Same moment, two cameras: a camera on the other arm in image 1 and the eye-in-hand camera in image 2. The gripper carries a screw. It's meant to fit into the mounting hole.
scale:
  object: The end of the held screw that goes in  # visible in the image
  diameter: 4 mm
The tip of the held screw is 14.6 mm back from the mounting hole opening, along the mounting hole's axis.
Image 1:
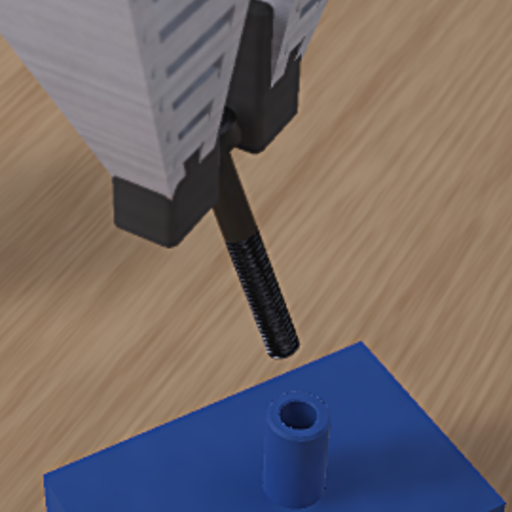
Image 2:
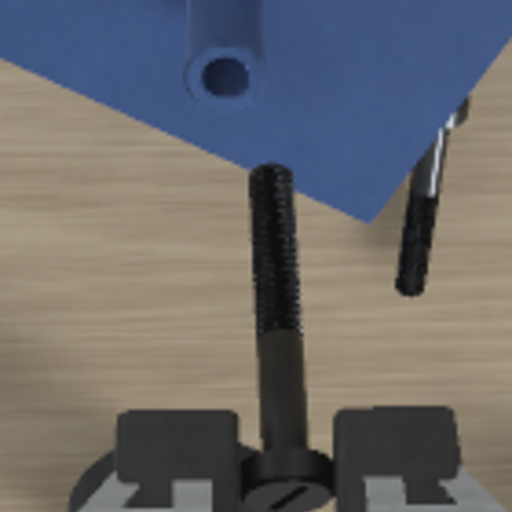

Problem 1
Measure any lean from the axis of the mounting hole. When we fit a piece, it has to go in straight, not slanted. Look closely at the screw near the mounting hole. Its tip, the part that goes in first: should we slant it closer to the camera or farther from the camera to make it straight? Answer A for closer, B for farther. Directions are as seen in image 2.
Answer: B

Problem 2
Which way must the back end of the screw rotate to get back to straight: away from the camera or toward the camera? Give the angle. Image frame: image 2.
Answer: Toward the camera, 21°

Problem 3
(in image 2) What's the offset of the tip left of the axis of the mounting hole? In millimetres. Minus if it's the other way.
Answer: -4

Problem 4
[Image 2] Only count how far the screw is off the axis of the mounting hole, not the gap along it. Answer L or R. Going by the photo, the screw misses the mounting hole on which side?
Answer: R

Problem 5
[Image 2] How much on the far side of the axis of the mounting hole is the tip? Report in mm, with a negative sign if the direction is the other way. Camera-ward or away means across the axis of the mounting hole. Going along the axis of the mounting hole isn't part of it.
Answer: 1

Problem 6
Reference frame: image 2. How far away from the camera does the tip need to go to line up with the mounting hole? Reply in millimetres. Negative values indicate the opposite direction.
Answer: -1

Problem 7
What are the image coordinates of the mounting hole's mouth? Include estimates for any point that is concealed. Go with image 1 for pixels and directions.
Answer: [298, 413]

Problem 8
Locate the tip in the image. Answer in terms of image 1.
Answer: [283, 348]

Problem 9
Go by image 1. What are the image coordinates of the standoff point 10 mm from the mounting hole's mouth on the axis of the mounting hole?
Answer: [303, 356]

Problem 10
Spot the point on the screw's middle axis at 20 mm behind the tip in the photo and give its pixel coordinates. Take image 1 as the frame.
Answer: [229, 203]

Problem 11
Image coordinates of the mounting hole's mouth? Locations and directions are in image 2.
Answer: [224, 79]

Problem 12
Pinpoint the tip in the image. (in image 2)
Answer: [270, 174]

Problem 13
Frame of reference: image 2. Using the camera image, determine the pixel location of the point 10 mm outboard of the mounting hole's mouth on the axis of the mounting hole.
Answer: [224, 139]

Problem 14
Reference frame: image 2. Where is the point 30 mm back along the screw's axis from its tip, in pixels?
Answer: [288, 495]

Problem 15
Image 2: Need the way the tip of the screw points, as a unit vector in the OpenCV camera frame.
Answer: [-0.05, -0.86, 0.51]

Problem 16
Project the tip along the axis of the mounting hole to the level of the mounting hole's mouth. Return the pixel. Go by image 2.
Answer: [268, 83]

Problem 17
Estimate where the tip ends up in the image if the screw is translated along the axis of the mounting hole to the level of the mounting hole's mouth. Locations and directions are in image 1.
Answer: [278, 434]

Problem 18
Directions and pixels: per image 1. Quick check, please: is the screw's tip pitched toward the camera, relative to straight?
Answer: Yes

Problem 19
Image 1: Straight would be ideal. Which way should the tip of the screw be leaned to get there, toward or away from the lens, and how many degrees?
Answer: Away from the lens, 8°
